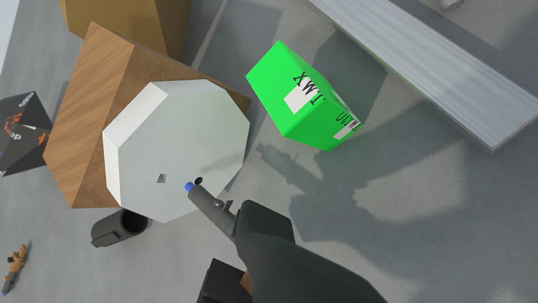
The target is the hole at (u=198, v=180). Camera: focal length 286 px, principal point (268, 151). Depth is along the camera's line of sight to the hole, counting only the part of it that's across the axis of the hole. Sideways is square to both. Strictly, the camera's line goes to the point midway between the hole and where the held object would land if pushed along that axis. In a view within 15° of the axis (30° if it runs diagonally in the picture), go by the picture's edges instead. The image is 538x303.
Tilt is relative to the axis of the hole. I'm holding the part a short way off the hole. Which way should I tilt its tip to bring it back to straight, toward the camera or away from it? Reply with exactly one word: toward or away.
away

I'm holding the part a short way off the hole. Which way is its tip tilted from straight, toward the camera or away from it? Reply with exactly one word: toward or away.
toward

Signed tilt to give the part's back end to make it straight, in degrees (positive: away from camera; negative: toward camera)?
-2.6°

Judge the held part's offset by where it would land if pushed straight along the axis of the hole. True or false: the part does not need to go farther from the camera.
False

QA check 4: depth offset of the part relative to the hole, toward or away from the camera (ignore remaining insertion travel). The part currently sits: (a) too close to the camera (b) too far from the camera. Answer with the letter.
a

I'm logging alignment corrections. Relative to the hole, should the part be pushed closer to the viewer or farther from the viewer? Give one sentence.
It should be pushed farther from the viewer.
